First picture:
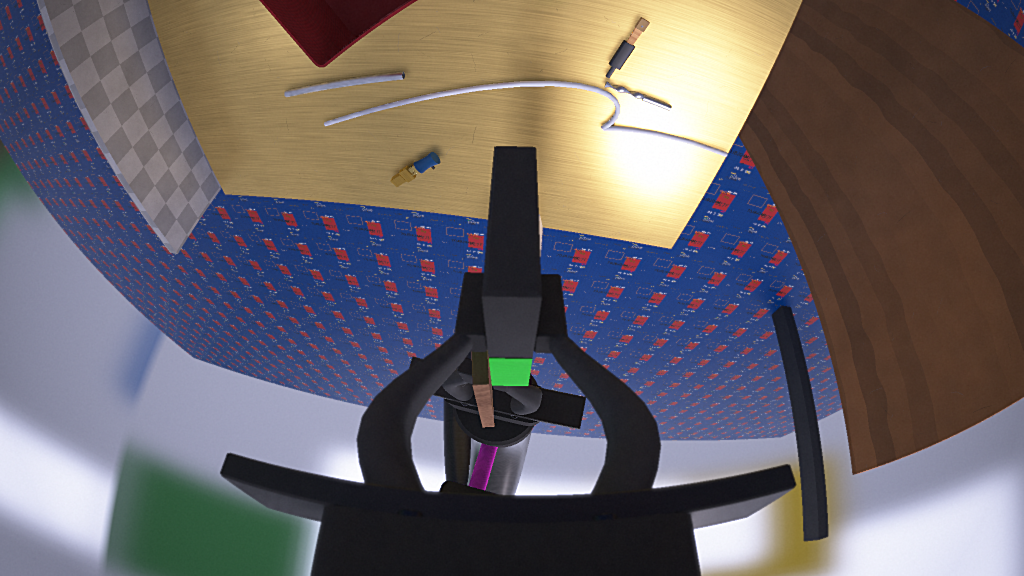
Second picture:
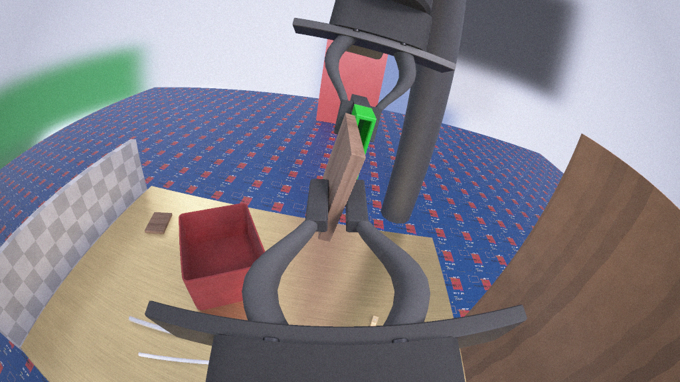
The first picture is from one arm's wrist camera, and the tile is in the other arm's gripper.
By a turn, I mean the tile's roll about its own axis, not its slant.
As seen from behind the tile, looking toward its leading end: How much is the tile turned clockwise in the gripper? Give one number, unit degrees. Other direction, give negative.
17.7
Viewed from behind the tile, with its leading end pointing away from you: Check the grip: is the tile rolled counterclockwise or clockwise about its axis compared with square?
clockwise
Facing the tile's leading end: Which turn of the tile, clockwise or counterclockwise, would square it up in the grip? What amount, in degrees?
clockwise, 17.7°
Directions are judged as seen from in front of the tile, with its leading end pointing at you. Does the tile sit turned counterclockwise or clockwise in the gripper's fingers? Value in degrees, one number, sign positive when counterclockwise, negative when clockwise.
17.7
